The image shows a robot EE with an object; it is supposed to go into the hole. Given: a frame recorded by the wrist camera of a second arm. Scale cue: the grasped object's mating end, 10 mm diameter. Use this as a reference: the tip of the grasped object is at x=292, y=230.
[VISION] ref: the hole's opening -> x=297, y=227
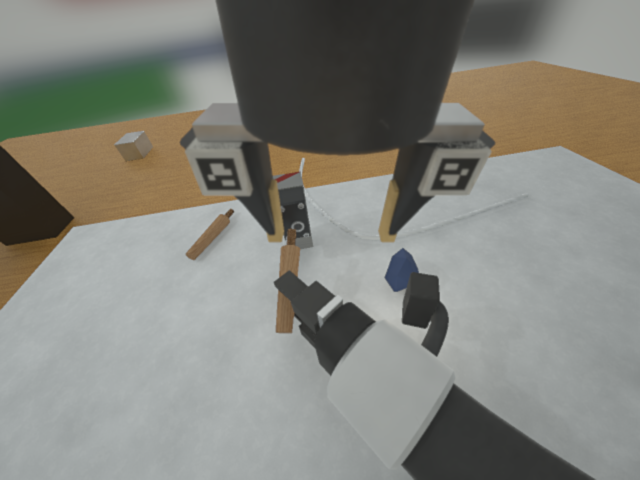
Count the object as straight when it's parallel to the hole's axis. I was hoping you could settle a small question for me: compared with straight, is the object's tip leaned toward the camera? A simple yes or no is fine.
Yes

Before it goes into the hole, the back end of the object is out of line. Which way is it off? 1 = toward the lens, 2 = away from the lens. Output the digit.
2

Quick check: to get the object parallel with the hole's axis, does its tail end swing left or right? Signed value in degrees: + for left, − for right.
-10

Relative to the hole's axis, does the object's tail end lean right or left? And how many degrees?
10 deg left
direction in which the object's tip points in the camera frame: [0.02, -0.89, 0.46]
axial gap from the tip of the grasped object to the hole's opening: 8 mm
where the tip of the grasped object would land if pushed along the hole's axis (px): x=291, y=226
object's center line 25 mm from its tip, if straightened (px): x=293, y=246
